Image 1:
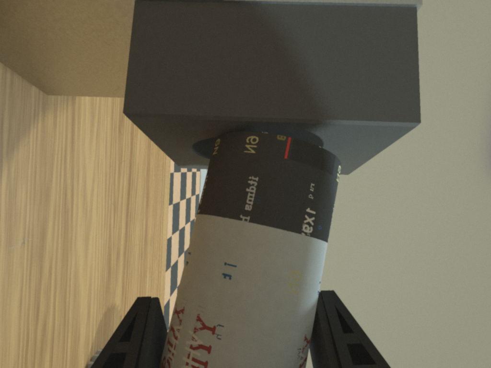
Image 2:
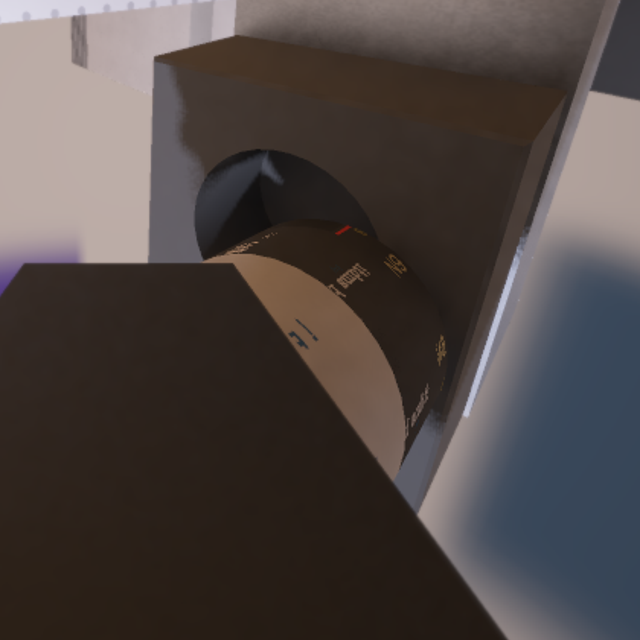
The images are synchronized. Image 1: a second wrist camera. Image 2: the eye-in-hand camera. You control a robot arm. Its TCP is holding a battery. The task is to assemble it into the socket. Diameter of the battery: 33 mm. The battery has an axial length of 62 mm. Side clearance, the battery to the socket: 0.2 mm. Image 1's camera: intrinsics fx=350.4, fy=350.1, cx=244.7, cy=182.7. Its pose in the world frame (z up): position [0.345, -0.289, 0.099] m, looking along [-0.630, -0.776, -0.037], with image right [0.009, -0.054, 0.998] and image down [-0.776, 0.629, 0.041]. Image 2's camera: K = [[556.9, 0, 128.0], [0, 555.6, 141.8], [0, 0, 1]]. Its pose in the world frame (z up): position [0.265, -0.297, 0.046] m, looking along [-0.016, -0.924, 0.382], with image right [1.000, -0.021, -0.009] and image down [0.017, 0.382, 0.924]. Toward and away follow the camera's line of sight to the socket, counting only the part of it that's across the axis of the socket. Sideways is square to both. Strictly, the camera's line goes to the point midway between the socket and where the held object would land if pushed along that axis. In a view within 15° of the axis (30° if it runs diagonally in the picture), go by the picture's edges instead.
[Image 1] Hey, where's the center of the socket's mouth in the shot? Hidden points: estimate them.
x=248, y=152

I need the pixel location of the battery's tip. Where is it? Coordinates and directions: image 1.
x=276, y=154

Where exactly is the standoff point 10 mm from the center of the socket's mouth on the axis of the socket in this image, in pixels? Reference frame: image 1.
x=247, y=186

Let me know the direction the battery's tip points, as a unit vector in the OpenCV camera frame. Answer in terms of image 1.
[0.21, -0.96, 0.17]

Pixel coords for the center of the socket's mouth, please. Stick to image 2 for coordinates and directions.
x=277, y=248

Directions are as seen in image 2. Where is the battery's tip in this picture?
x=325, y=324

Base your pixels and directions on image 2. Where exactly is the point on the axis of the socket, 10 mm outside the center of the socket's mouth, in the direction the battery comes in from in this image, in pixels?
x=244, y=275

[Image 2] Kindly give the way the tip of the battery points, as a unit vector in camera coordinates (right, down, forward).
[0.65, -0.12, 0.75]

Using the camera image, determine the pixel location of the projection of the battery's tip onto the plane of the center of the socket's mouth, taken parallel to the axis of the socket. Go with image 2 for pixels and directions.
x=333, y=316

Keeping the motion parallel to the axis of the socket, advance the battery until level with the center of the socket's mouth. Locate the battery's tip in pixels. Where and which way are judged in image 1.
x=277, y=144

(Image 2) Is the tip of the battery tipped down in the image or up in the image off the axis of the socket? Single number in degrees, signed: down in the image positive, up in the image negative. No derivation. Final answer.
3.5

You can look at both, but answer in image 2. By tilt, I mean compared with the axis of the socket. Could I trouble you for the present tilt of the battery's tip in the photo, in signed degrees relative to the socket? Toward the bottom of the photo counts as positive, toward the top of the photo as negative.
+3.5°

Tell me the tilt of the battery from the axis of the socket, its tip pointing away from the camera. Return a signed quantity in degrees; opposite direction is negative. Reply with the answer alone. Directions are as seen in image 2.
9.1

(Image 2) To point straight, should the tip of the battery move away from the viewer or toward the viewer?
toward
